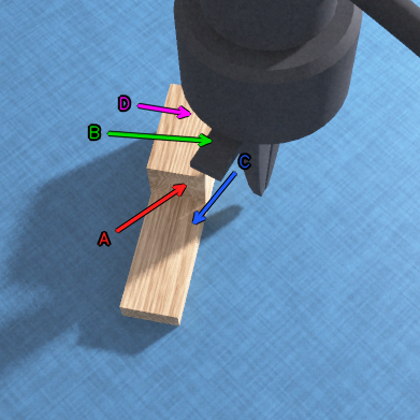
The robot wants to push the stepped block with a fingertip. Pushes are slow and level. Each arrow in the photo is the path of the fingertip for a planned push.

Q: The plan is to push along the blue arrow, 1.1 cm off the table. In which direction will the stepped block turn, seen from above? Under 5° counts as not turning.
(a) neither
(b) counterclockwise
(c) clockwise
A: c
